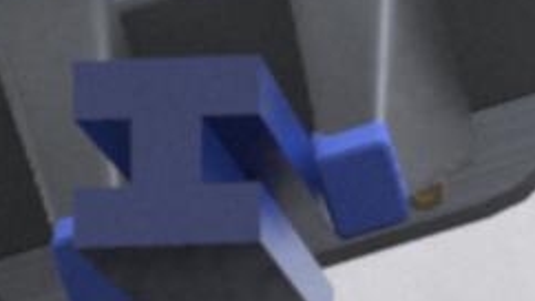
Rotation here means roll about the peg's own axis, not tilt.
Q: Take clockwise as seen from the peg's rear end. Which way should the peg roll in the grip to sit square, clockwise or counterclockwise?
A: clockwise
